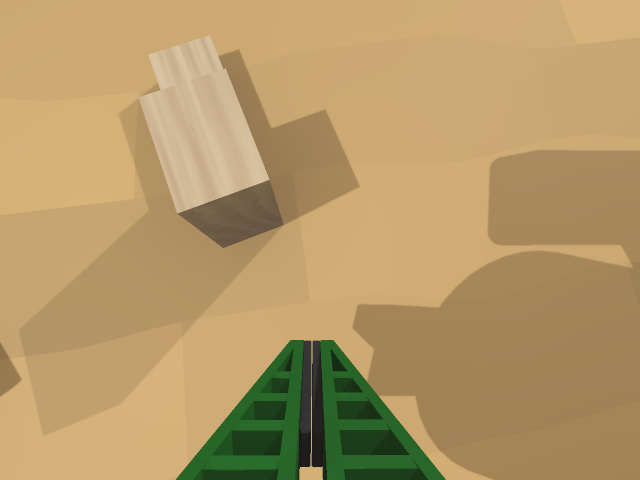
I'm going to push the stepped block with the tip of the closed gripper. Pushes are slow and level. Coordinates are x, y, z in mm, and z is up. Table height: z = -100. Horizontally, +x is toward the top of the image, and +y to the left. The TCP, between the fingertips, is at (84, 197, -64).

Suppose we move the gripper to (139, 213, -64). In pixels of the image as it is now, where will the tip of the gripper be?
(259, 170)

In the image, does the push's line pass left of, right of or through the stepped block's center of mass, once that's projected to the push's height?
Right of it

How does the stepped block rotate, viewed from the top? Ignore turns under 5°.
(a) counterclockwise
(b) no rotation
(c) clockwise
a
